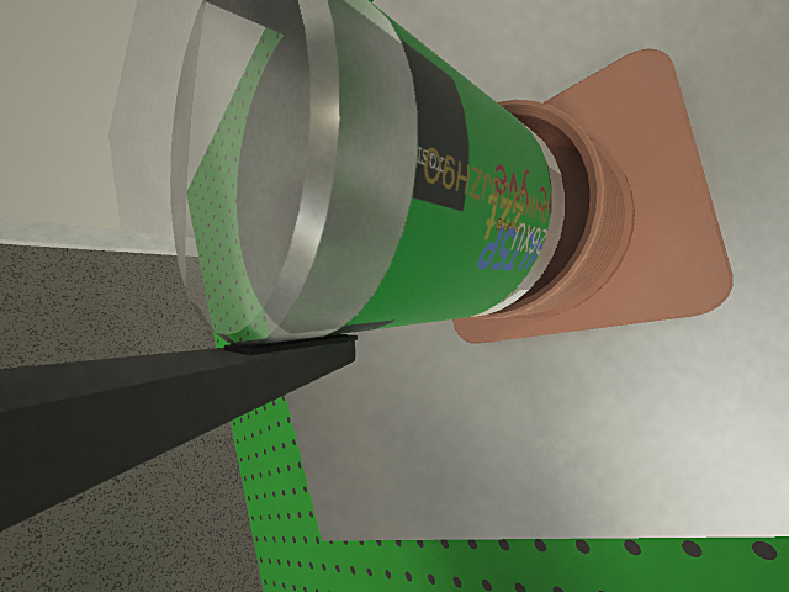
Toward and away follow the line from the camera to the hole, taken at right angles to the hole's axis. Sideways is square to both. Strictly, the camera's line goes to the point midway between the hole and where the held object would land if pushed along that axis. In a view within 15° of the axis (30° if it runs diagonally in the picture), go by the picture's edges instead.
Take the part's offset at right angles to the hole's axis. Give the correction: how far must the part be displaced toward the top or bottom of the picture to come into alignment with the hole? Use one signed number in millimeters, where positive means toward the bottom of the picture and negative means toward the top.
-3.8 mm
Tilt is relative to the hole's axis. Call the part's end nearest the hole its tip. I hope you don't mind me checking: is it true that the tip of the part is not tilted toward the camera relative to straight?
No
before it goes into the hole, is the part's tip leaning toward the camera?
yes
